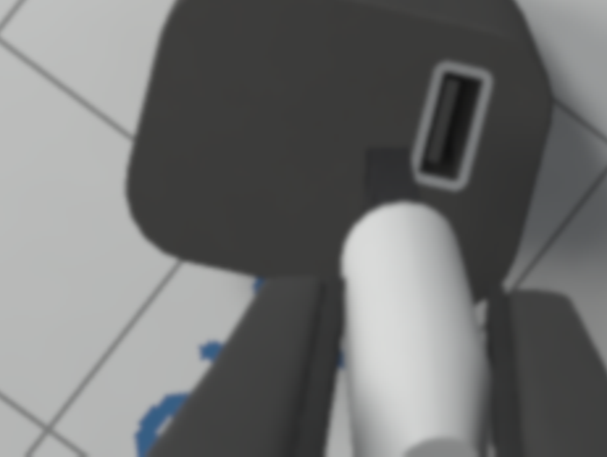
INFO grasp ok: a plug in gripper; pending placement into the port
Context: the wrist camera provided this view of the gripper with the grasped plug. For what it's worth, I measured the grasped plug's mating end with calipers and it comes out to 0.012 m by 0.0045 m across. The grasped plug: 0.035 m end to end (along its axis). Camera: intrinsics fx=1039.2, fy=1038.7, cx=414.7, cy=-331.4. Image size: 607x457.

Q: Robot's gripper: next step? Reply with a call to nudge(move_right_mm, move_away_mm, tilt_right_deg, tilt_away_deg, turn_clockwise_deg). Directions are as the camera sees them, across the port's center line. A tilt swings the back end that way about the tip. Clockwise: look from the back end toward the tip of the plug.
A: nudge(7.8, -1.7, -5, -4, 12)
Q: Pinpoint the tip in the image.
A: [385, 201]
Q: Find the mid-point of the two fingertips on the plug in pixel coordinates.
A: [415, 304]
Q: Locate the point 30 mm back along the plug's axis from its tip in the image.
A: [426, 443]
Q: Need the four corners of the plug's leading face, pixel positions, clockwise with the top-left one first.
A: [365, 146], [409, 144], [404, 255], [360, 257]
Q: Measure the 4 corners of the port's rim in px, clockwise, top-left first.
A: [443, 69], [484, 78], [458, 182], [417, 173]
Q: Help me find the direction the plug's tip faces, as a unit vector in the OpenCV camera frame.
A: [-0.13, -0.10, 0.99]
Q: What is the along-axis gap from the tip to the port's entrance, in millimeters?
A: 11.0 mm
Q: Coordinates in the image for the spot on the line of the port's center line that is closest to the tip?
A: [458, 176]
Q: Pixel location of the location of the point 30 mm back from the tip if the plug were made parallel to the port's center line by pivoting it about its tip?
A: [389, 424]
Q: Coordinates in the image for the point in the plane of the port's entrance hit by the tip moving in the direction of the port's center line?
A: [383, 148]
